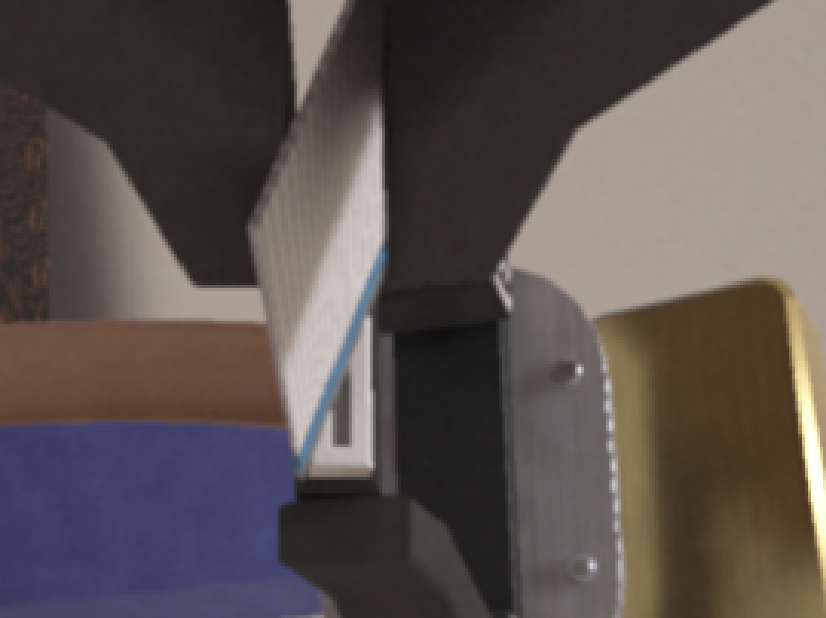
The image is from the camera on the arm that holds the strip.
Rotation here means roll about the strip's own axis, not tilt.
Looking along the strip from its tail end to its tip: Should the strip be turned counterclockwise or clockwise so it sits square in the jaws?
counterclockwise
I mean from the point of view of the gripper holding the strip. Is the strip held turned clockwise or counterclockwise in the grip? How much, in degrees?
21.3° clockwise
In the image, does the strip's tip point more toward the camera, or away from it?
away
